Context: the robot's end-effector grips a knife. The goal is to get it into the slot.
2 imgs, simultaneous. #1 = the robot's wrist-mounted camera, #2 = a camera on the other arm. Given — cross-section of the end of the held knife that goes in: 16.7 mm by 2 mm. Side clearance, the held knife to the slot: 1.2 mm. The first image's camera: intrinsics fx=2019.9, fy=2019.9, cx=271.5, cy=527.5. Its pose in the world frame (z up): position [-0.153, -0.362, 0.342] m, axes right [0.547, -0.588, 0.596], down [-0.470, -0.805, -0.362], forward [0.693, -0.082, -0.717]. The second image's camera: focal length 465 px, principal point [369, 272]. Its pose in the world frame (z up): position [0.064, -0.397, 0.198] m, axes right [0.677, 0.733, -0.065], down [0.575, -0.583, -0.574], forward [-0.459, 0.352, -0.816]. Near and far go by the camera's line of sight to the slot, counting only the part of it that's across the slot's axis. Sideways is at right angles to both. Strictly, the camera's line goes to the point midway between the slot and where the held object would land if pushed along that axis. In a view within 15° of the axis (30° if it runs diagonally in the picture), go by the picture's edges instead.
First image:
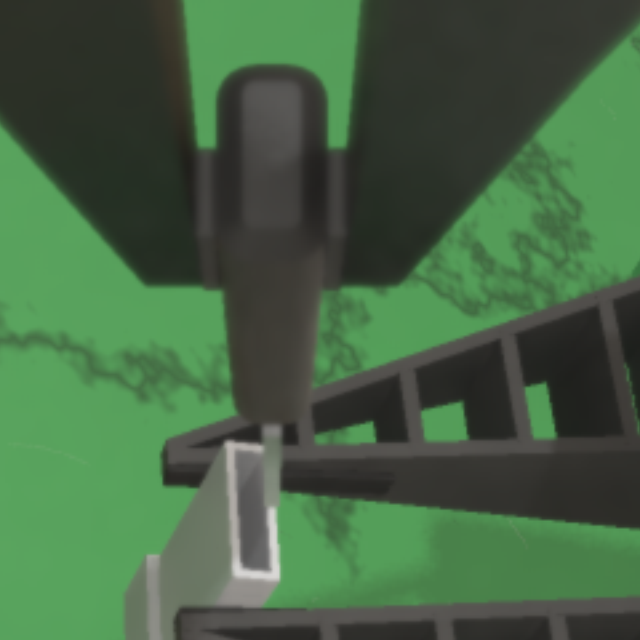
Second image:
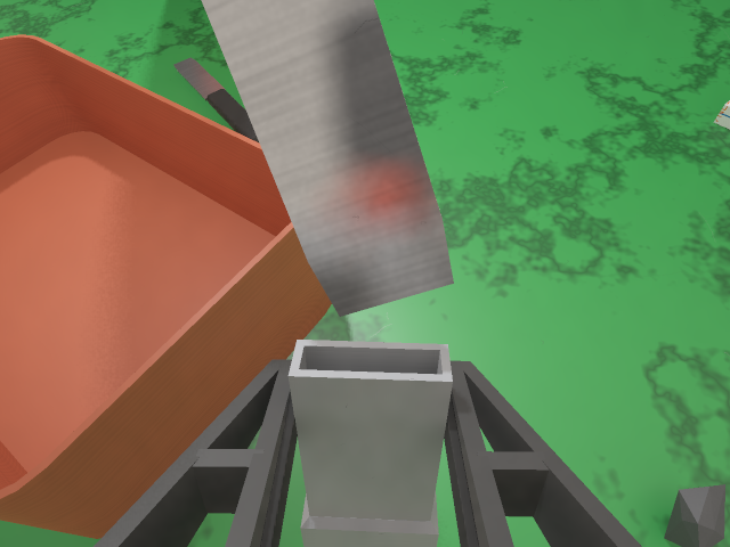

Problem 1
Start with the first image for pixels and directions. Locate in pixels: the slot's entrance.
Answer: [252, 509]

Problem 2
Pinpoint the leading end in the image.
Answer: [271, 453]

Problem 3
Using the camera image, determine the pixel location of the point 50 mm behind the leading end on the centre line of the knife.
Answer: [271, 378]

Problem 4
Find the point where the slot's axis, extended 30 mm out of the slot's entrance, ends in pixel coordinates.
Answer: [322, 398]

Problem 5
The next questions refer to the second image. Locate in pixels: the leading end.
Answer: [395, 299]

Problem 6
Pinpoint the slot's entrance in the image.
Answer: [371, 359]

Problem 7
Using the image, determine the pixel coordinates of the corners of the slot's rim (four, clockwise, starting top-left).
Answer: [304, 345], [440, 350], [442, 374], [298, 369]

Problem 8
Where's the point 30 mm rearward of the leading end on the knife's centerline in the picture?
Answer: [305, 48]

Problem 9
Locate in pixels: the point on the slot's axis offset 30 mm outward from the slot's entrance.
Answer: [371, 147]

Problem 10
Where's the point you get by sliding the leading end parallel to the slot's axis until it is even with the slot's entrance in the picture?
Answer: [393, 358]

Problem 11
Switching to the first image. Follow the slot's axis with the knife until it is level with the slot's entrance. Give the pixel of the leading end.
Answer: [249, 490]

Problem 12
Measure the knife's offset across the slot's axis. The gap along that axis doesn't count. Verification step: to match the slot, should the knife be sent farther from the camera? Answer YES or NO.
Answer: NO

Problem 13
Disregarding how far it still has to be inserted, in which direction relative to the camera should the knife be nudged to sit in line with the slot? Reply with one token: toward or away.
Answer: toward

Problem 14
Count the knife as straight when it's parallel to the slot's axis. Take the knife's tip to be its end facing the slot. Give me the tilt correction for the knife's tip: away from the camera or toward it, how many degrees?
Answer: Toward the camera, 27°

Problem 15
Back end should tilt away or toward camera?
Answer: away

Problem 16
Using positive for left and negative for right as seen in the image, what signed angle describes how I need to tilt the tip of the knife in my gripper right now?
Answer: 5°

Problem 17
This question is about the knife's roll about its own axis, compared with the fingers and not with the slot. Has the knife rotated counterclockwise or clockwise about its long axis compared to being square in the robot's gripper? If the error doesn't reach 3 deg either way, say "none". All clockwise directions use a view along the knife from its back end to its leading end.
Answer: none

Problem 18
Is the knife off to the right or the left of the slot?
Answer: It's off to the left.

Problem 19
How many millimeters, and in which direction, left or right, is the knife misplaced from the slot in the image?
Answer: 1.8 mm, left
